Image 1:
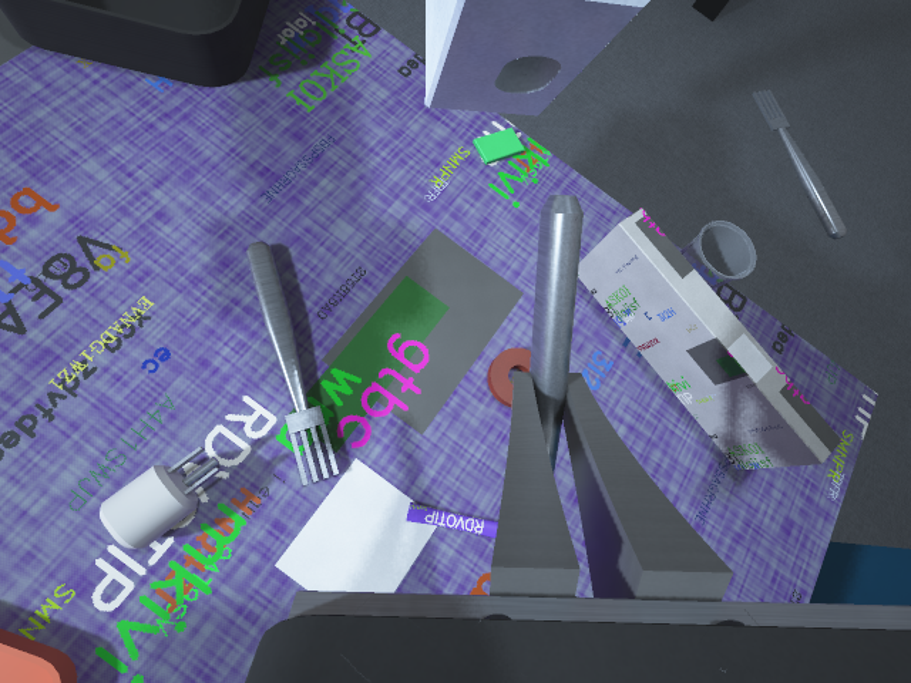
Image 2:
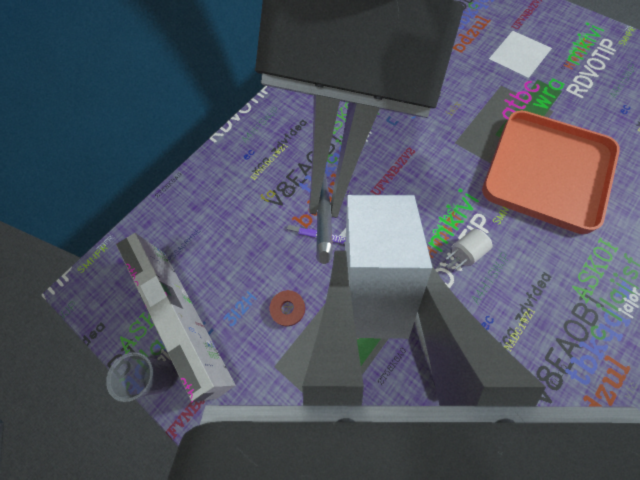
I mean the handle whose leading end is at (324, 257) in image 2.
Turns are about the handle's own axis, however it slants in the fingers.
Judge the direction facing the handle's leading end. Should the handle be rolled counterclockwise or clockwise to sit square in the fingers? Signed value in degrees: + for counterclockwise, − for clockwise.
-9
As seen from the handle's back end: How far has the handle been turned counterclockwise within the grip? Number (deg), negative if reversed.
-9
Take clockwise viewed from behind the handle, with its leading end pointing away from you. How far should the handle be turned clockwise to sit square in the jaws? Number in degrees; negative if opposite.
-9
